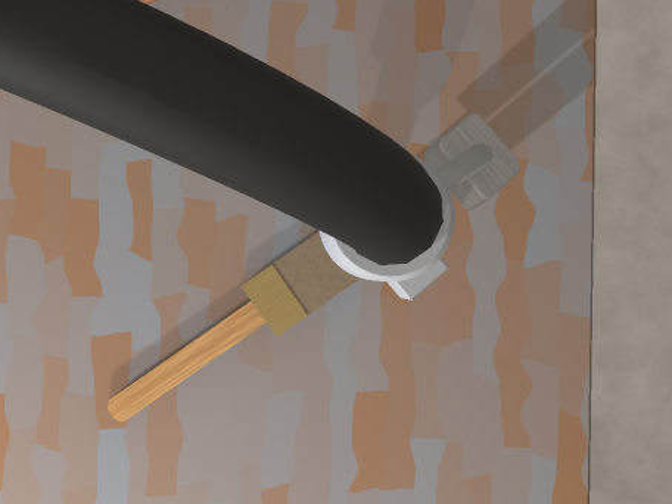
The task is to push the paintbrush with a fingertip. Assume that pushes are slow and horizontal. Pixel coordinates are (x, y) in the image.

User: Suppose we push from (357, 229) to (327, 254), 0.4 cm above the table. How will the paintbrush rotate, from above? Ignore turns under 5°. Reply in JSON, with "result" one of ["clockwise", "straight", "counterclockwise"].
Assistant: {"result": "straight"}
